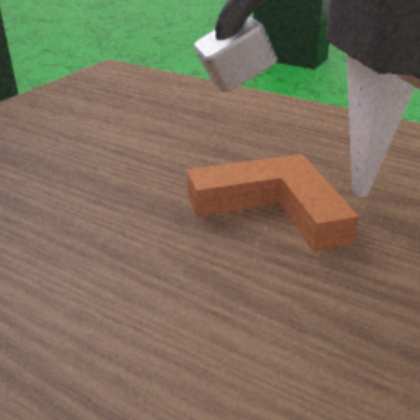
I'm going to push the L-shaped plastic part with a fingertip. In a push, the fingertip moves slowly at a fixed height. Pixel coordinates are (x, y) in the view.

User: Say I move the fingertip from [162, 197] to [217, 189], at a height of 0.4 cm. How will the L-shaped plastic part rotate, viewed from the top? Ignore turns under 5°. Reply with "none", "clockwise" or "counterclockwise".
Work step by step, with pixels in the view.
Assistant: In the view, it goes mostly right.
The center of mass is at [275, 193]. Projected to the push's height, it's at [275, 201].
The push's line passes above the center of mass.
Pushing right, above the center of mass, turns it clockwise.
Answer: clockwise
